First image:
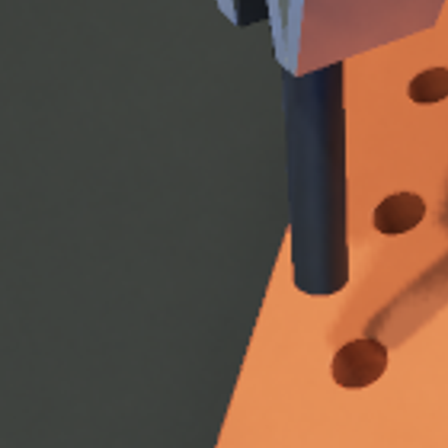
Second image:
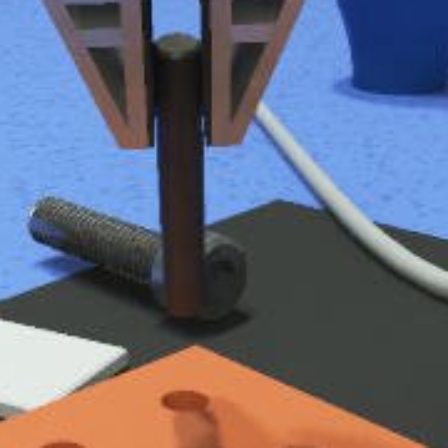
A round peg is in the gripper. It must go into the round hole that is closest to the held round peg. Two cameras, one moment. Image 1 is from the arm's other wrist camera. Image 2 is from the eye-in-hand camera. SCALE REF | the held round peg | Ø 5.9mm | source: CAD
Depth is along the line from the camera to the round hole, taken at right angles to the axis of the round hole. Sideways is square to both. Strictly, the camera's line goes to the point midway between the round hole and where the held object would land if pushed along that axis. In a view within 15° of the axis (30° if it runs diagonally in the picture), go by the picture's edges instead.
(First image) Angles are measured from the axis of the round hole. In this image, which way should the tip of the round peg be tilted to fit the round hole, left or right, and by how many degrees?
Right, 18 degrees
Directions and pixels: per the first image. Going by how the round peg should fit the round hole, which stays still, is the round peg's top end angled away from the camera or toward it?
The top end is angled 3 degrees away from the camera.
